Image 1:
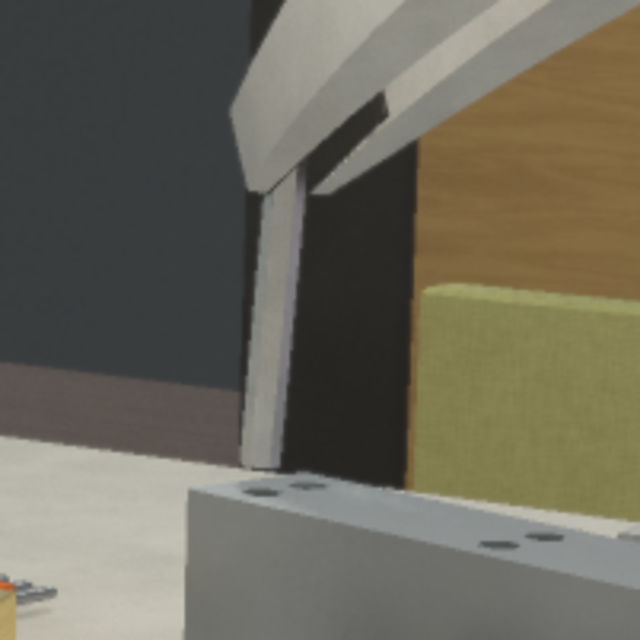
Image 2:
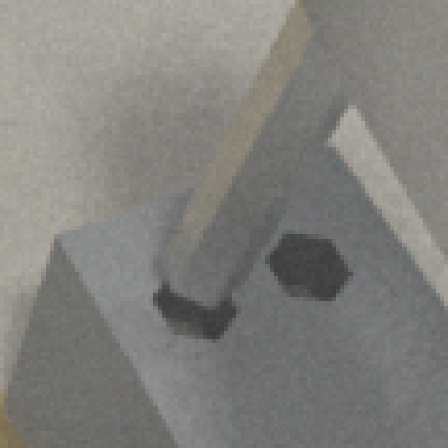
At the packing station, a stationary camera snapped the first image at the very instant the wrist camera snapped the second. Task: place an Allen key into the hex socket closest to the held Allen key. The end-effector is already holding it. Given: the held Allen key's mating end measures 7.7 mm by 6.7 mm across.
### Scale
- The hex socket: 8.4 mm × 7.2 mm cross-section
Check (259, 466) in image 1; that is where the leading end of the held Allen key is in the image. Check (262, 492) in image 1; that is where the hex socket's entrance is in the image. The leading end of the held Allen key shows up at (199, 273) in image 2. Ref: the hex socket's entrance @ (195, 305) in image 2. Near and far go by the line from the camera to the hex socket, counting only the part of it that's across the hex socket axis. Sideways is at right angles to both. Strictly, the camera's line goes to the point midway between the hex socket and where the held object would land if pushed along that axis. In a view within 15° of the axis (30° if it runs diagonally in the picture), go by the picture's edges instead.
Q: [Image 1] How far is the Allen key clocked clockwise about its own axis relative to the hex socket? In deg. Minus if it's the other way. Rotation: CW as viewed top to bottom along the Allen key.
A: +14
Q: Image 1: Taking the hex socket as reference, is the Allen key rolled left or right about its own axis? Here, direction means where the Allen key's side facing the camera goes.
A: Left
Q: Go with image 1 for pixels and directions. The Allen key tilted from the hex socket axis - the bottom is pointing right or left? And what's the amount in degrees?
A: Left, 4°
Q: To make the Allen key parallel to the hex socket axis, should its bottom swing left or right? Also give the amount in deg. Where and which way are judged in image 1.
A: Right, 4°
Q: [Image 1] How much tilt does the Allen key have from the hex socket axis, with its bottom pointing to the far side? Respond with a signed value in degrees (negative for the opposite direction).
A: +1
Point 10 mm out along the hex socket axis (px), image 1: (263, 441)
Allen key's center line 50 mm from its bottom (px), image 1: (283, 210)
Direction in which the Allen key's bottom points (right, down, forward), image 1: [-0.11, 0.98, 0.18]
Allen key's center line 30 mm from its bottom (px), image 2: (294, 105)
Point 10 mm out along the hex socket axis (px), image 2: (217, 250)
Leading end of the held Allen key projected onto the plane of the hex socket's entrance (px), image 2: (188, 301)
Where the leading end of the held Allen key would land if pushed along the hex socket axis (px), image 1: (258, 492)
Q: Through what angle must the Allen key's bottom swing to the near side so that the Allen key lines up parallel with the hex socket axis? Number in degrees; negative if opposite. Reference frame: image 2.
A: +1
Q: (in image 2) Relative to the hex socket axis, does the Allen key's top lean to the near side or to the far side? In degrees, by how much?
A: Near side, 1°
